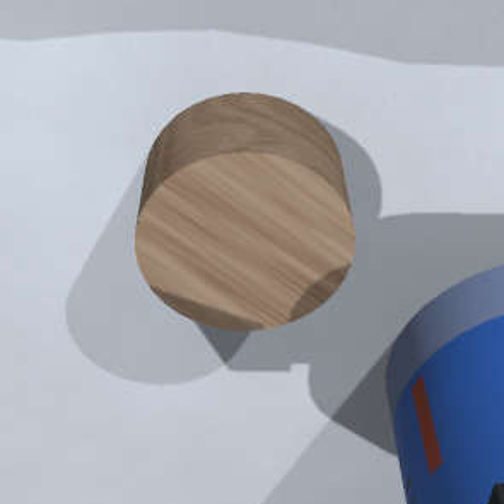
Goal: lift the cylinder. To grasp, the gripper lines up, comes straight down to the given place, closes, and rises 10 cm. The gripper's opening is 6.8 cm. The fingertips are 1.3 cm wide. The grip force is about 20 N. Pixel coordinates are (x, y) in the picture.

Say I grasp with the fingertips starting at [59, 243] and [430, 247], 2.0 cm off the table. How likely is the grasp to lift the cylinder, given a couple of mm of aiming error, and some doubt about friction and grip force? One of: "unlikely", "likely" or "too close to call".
too close to call
